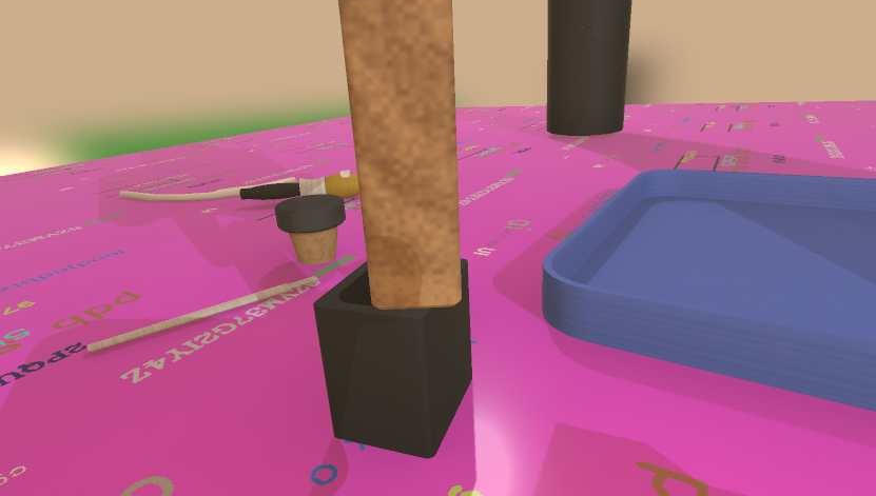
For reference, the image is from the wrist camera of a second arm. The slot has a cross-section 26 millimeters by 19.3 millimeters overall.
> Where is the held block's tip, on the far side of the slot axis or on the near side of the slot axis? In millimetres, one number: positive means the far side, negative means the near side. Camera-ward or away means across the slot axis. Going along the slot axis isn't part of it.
-28.8
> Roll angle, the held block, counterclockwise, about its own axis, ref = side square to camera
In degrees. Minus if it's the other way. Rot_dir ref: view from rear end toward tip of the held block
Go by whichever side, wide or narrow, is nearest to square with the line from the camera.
-3.2
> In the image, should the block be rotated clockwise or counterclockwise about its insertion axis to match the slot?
clockwise
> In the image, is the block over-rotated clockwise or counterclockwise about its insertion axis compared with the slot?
counterclockwise
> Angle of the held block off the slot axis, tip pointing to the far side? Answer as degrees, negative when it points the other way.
+2.6
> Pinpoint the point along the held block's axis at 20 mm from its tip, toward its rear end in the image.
(410, 161)
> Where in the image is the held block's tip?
(418, 280)
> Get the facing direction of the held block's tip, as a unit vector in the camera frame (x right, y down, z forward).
[0.05, 0.92, 0.38]
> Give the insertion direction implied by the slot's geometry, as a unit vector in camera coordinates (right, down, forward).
[0.06, 0.94, 0.34]
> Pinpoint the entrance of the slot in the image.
(396, 280)
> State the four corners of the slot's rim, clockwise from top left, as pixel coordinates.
(329, 300), (383, 257), (454, 262), (413, 310)
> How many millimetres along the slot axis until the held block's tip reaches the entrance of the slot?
12.2 mm
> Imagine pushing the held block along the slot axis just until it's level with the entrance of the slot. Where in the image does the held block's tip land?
(423, 344)
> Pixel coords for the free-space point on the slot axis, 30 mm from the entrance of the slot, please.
(384, 148)
